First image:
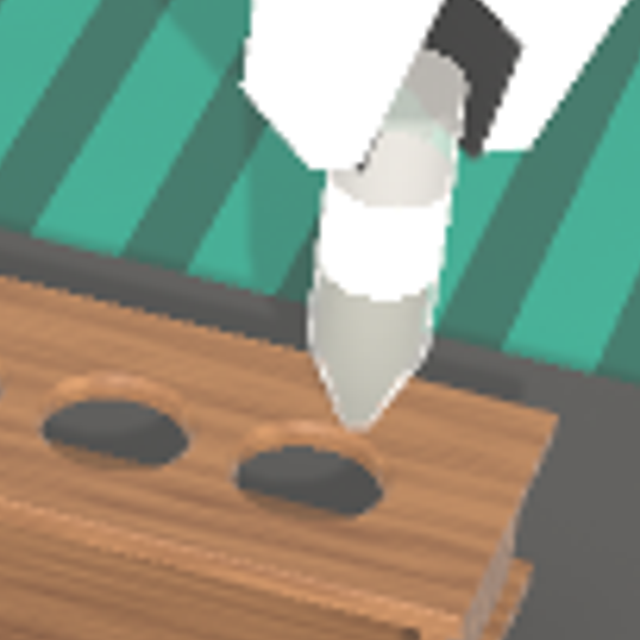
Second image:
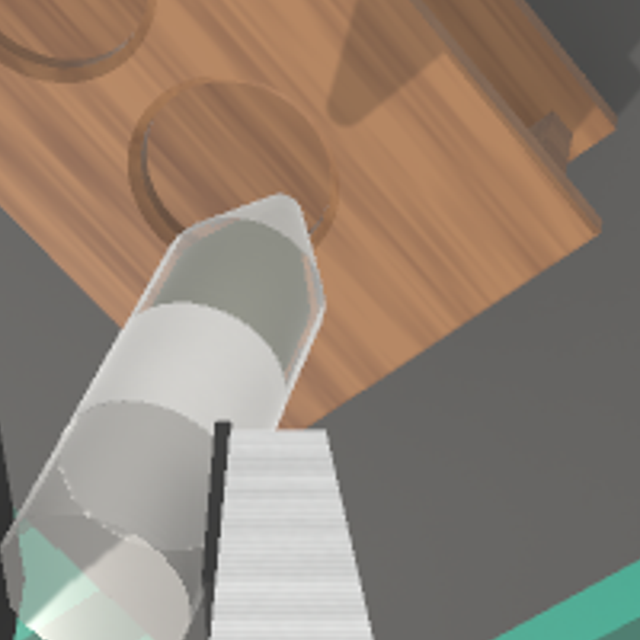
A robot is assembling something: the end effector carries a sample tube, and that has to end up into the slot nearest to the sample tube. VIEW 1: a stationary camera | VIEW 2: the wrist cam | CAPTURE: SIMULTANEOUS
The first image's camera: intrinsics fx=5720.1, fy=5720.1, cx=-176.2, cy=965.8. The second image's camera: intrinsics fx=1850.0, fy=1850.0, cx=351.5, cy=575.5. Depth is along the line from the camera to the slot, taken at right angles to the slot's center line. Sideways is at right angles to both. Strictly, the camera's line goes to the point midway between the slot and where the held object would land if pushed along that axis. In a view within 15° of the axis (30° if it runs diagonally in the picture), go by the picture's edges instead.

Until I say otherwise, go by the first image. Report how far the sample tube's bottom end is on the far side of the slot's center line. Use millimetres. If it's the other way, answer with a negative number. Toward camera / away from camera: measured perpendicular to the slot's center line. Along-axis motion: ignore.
3.2

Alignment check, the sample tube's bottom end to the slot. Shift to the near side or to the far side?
Near side

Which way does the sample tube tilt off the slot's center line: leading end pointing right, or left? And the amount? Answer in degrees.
0°

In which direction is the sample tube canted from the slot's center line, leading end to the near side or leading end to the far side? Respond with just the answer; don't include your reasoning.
Far side

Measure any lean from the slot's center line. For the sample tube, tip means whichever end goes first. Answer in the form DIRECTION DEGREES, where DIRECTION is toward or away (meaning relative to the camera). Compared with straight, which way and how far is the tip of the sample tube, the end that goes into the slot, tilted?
away 6
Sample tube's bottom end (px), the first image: (356, 421)
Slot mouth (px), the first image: (309, 471)
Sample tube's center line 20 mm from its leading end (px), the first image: (375, 283)
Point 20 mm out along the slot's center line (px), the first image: (329, 322)
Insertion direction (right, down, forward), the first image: [-0.05, 0.75, 0.66]
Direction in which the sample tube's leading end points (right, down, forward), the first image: [-0.04, 0.68, 0.74]
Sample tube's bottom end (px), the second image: (282, 211)
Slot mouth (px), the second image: (233, 179)
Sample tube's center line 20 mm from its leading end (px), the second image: (213, 349)
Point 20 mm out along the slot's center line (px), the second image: (176, 292)
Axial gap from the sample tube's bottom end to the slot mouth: 5.2 mm
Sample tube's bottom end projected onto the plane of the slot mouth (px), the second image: (294, 184)
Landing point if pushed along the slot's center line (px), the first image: (350, 459)
